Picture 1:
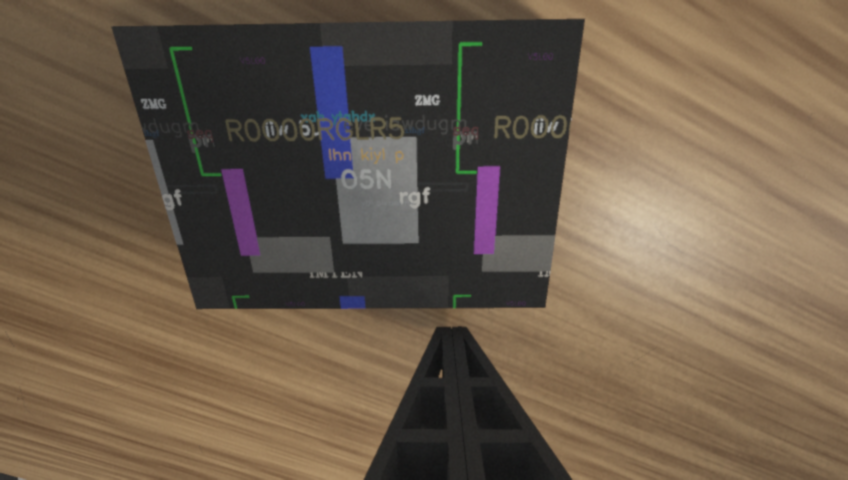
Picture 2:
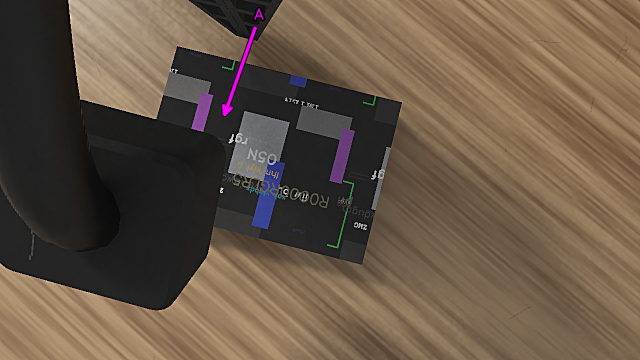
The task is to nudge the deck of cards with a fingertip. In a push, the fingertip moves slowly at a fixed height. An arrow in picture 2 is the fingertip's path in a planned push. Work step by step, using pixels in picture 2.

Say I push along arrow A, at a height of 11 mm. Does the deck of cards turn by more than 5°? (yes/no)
Center of mass: (270, 156)
Path: (255, 27) to (224, 114)
Looking along the push, its line passes 23 mm right of the center of mass.
Pushing on the right turns it counterclockwise.
Answer: yes
